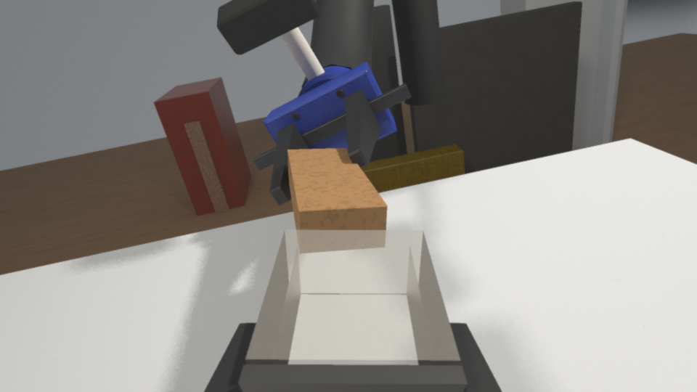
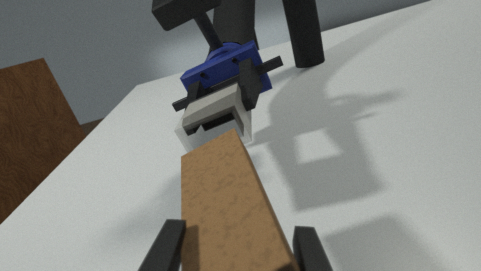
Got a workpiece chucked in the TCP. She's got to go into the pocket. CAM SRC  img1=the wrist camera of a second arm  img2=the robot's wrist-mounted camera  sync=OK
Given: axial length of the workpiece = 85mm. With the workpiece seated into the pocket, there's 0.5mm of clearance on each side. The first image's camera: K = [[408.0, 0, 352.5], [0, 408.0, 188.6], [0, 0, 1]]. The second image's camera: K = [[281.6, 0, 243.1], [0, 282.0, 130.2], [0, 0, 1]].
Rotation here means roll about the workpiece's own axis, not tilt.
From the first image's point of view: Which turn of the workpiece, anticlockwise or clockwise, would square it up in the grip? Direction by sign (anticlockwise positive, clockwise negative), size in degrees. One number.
29
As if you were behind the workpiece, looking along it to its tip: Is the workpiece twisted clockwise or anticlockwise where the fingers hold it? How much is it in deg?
anticlockwise, 29°
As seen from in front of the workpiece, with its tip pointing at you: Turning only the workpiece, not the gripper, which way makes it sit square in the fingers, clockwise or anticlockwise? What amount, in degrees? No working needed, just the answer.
anticlockwise, 29°
